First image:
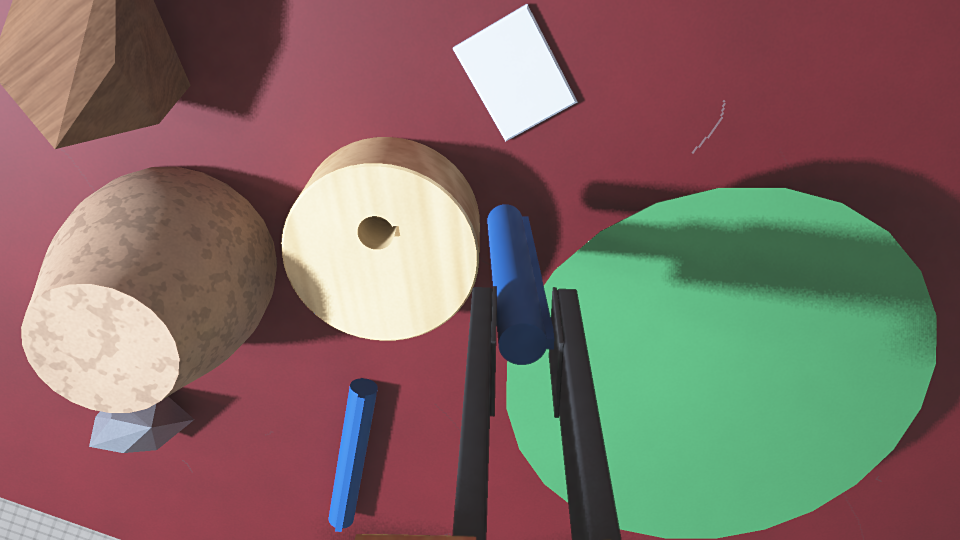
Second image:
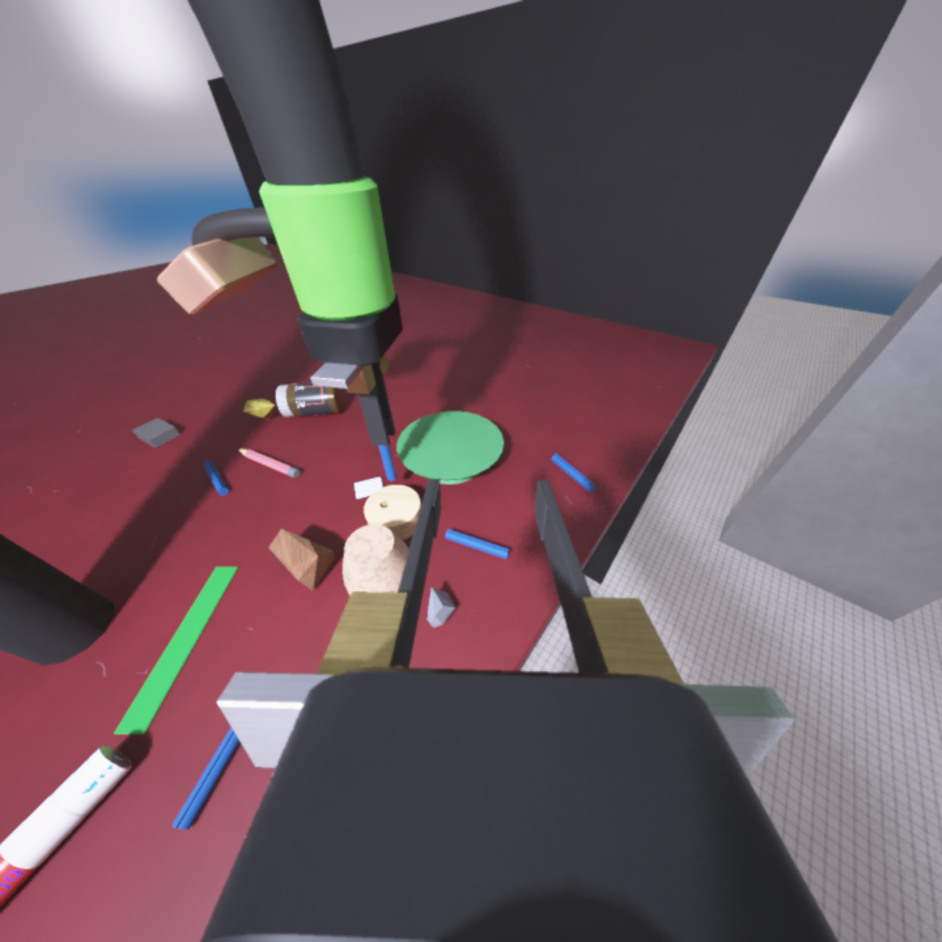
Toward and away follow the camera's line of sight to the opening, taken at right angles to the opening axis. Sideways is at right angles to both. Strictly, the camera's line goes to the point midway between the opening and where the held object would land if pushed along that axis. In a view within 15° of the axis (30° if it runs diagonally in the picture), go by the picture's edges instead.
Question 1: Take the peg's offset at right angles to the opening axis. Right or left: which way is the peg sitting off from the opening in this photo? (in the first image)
right
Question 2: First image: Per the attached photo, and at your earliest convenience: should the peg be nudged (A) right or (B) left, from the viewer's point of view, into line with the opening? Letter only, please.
B
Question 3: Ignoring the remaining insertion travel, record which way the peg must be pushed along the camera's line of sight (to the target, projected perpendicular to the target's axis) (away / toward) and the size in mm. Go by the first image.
Away, 10 mm
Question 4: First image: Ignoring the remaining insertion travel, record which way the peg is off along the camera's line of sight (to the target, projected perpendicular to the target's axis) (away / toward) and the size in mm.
Toward, 10 mm
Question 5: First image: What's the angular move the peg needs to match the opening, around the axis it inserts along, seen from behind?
6.0 degrees counterclockwise
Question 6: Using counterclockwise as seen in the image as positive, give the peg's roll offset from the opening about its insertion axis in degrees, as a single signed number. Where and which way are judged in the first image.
-6.0
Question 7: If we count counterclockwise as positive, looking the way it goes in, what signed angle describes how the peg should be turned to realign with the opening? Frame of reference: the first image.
6.0°
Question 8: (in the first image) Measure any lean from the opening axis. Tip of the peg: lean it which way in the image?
Right
